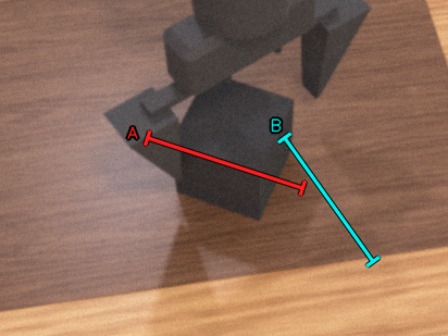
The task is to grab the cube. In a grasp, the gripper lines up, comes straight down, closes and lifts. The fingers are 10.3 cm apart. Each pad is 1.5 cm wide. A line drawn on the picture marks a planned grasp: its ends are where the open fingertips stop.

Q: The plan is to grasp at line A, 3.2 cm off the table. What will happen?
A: It's held firmly, and lifts cleanly.
